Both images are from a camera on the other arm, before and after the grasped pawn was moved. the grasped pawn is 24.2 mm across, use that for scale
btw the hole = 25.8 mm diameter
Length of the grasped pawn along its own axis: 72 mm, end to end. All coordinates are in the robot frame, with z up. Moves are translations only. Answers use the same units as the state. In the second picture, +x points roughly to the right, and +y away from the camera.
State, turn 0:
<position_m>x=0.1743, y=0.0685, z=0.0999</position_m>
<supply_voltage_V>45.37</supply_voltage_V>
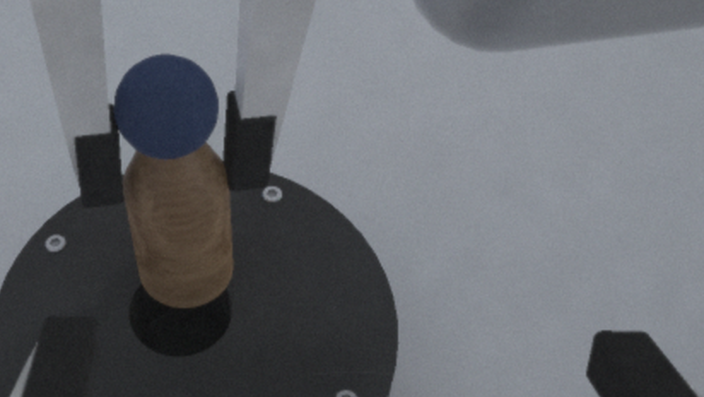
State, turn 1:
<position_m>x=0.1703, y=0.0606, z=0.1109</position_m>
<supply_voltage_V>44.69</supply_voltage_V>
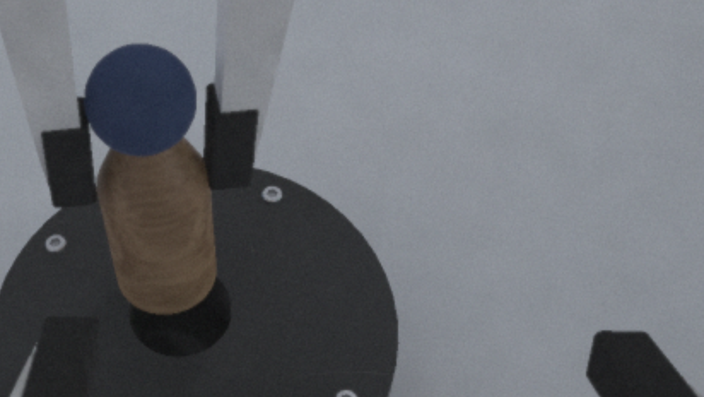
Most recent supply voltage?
44.69 V

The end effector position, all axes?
x=0.1703, y=0.0606, z=0.1109

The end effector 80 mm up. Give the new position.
x=0.1703, y=0.0606, z=0.1909
